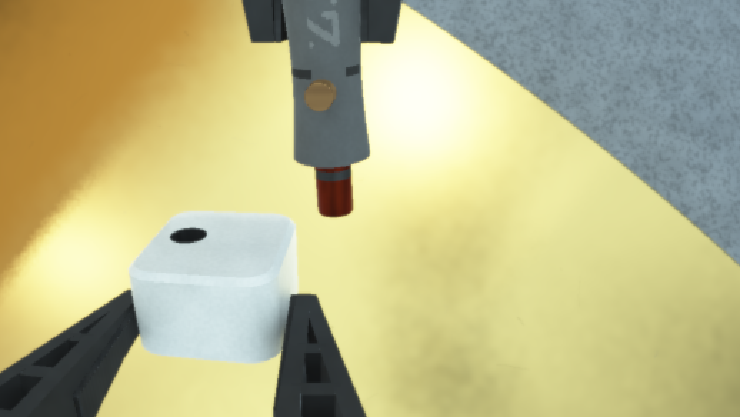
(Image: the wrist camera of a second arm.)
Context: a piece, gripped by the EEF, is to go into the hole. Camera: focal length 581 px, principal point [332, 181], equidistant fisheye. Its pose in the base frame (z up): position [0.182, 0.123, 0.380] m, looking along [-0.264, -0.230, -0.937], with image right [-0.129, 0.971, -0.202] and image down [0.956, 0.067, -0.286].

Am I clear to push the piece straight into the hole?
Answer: No. Tilt the piece's rear end 3° right, pivoting on its tip. Shift the piece 31 mm left and 15 mm farther from the camera. Then push it straight in.
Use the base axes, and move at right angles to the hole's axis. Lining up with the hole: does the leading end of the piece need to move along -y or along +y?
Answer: -y
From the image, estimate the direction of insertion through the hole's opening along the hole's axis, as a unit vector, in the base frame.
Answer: [0.82, 0.00, -0.57]
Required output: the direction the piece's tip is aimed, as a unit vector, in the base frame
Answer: [0.79, 0.04, -0.61]
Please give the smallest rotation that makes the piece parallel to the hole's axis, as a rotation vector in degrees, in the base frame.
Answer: [-1, -3, -2]
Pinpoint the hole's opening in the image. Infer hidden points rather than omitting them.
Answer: [188, 235]
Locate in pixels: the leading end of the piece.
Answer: [335, 210]
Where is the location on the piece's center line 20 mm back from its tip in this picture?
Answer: [329, 109]
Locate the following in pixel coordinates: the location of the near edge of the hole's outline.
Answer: [186, 242]
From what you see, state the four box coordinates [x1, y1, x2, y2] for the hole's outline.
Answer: [170, 228, 205, 243]
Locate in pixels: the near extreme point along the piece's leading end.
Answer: [338, 217]
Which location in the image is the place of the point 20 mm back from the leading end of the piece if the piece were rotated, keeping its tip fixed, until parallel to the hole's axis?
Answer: [335, 108]
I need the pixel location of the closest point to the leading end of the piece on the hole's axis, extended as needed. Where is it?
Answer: [184, 193]
